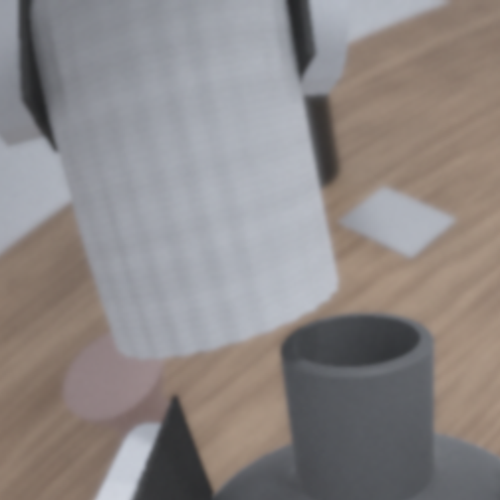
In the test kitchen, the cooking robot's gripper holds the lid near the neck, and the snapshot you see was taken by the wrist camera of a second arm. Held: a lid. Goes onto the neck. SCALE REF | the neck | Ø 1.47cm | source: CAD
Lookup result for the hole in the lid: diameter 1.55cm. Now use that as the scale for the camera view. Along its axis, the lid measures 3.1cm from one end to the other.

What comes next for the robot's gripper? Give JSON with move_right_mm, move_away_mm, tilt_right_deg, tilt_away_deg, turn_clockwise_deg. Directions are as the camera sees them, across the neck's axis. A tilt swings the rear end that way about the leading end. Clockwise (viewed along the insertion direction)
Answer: {"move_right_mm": 11.8, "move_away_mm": -0.5, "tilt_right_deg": 7, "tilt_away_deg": -3, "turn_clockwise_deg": 0}

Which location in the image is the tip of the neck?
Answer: (356, 339)

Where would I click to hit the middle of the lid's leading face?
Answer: (226, 308)

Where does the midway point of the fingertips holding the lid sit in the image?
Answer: (168, 104)

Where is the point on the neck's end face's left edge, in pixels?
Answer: (279, 348)

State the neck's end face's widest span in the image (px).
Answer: 155 px

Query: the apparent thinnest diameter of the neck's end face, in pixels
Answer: 62 px

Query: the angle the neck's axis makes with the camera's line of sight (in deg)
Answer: 67°

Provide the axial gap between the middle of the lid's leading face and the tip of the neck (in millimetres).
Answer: 4.4 mm

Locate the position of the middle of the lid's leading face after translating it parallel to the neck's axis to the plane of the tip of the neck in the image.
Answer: (232, 352)
